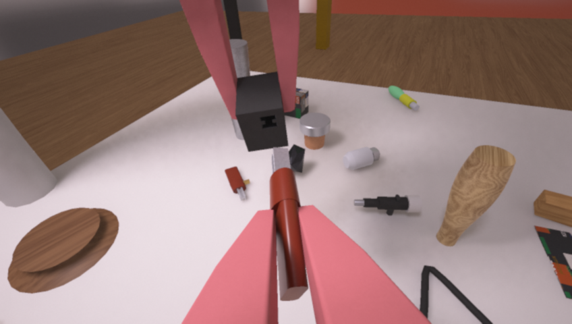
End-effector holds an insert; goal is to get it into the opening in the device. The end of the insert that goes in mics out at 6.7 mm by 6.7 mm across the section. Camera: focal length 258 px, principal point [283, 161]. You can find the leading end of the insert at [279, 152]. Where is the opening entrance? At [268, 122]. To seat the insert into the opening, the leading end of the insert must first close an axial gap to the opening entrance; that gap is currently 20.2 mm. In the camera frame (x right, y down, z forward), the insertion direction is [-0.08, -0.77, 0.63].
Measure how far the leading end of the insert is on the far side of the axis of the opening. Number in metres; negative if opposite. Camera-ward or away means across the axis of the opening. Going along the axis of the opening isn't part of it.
0.0004
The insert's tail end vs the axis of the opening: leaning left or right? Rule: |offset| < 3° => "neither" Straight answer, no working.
neither
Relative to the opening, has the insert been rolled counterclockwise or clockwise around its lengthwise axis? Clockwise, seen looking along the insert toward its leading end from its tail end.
clockwise
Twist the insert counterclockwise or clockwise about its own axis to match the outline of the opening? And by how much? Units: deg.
counterclockwise, 17.1°
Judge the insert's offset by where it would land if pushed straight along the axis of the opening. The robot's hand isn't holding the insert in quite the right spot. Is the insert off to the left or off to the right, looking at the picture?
It's off to the right.
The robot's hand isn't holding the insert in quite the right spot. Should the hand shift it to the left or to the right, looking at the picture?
It should shift it to the left.
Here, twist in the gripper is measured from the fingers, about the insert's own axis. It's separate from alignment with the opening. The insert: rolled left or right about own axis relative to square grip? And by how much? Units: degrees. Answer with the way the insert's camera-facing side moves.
right, 13.2°
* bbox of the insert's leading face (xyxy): [271, 147, 287, 157]
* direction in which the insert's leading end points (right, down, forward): [-0.08, -0.77, 0.63]
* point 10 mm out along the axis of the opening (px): [269, 136]
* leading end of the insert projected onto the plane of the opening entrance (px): [276, 122]
